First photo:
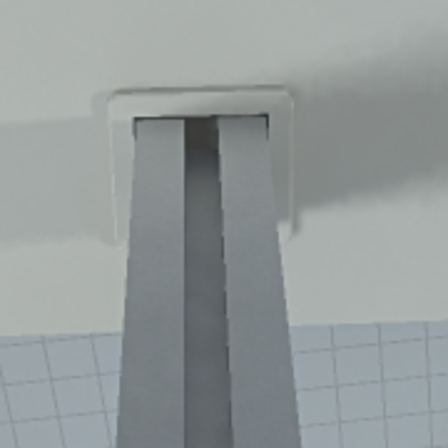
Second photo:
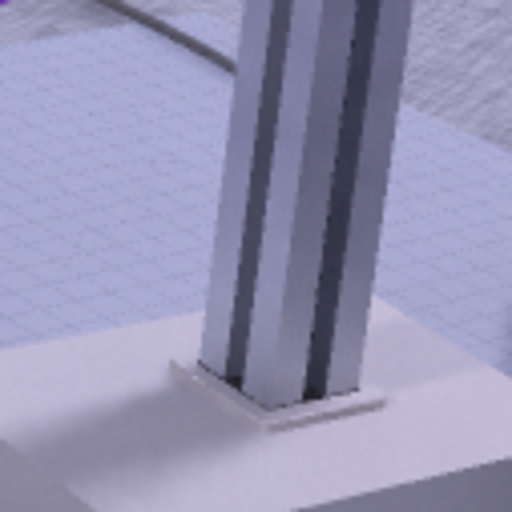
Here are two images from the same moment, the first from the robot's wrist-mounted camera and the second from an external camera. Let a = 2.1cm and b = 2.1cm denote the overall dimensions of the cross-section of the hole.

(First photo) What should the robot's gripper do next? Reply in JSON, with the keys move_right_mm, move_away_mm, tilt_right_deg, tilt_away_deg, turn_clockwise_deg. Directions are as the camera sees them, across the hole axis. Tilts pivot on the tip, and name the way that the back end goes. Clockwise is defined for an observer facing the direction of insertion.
{"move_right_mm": 0.0, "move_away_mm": 0.0, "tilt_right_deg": 0, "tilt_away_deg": 0, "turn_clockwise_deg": 0}
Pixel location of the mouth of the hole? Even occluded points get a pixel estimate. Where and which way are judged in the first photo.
[202, 173]
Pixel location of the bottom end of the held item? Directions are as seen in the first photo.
[202, 174]
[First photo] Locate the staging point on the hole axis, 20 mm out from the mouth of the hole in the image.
[204, 243]
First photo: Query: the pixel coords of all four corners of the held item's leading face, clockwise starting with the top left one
[136, 120], [265, 116], [265, 226], [141, 229]
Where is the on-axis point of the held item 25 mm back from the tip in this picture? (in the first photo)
[204, 263]
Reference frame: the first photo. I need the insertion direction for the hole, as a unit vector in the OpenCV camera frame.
[-0.07, -0.44, 0.89]
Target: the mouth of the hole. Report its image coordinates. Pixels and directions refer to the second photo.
[278, 375]
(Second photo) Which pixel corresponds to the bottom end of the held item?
[278, 375]
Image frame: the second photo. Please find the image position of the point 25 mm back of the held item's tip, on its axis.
[295, 244]
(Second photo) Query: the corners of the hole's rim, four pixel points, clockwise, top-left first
[194, 361], [288, 342], [362, 390], [267, 411]
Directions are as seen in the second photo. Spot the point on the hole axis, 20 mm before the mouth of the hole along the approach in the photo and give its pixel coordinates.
[292, 272]
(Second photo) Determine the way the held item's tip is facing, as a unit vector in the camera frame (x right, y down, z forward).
[-0.11, 0.95, 0.31]
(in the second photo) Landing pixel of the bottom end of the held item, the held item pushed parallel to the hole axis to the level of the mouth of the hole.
[278, 375]
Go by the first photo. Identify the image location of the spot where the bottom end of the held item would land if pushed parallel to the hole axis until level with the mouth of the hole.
[202, 173]
